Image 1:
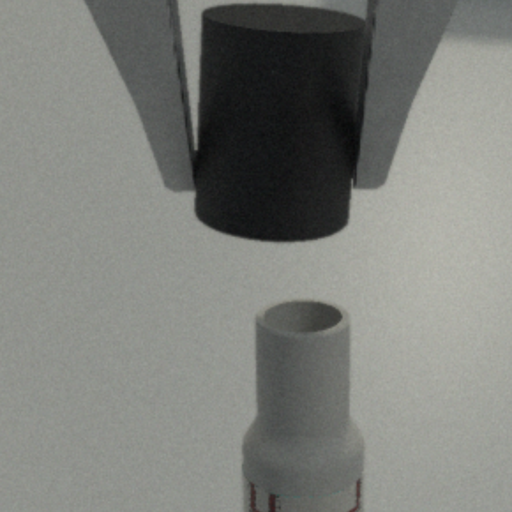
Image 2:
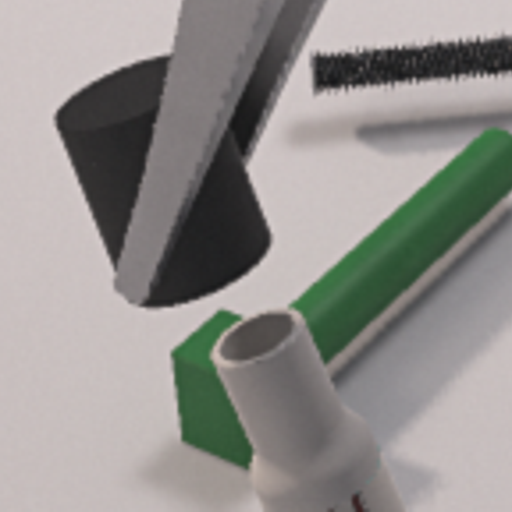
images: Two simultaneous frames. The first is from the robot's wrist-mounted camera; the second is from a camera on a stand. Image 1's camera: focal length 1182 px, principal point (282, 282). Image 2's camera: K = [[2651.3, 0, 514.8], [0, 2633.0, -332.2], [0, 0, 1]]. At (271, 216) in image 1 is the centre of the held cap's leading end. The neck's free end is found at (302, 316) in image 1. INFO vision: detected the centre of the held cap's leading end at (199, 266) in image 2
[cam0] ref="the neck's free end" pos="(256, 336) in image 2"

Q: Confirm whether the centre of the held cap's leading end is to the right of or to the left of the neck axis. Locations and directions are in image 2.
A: Left

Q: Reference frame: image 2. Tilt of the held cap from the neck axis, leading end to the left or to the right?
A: Left

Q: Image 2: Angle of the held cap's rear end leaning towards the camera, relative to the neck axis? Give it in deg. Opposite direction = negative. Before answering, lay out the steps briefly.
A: If it were straight, the held cap would be seen about 64° from end-on
It's seen about 68° from end-on
Its rear end leans 68 - 64 = 4° further from the camera, so its leading end points nearer to the camera
Final answer: -4

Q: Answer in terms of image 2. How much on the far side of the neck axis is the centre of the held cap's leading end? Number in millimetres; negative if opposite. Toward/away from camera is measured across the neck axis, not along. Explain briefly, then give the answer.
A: Image 2: leading end at (199, 266), neck at (256, 336)
Image 1: leading end at (271, 216), neck at (302, 316)
Let g be the gap along the axis, d the offset away from image 2's camera, and s the offset to the right in image 2
s ≈ -2.8 mm
In image 2 it looks 10.5 mm out along the axis: 0.89 g + 0.46 d = 10.5
In image 1 it looks -3.8 mm across the axis (right is positive): 0.75 d + 0.67 s = -3.8
Solving: g = 13.1 mm, d = -2.6 mm
Final answer: -2.6
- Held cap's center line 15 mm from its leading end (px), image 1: (279, 96)
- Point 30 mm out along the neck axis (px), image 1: (301, 81)
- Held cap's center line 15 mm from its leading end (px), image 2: (156, 158)
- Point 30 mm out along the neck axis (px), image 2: (164, 133)
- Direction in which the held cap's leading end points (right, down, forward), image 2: [0.32, 0.92, 0.22]
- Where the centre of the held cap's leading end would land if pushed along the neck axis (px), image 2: (240, 355)
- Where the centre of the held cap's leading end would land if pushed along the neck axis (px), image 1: (273, 315)
